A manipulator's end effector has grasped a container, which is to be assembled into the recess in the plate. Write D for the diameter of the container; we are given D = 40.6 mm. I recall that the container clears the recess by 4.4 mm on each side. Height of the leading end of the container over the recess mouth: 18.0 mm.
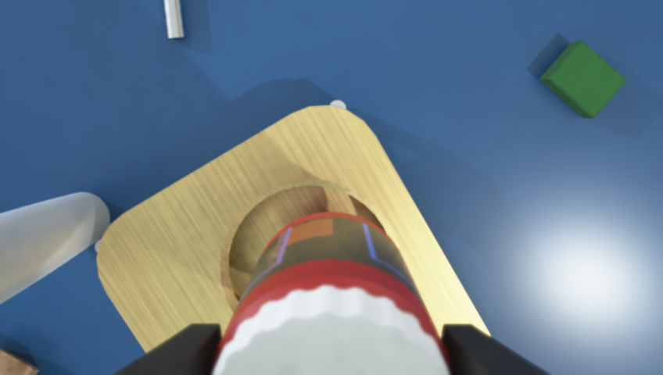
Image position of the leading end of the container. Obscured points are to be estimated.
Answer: (331, 286)
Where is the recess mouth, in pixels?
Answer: (310, 269)
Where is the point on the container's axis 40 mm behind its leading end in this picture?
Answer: (331, 347)
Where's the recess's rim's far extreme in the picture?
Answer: (306, 348)
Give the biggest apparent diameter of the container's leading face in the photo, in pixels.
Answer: 138 px
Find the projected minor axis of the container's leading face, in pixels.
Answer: 133 px
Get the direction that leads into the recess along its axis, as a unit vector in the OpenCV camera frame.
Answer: [0.00, -0.14, 0.99]
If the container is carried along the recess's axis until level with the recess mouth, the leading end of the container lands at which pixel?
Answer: (331, 267)
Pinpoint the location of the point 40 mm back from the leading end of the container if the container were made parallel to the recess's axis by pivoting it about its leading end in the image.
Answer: (331, 347)
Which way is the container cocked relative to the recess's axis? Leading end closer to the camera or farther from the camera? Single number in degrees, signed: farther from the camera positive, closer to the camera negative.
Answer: 0
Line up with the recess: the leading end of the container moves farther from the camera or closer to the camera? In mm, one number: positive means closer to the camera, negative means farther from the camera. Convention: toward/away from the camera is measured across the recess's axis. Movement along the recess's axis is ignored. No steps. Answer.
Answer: -0.9
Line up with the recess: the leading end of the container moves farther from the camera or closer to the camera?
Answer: farther
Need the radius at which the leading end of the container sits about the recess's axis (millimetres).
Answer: 6.1 mm
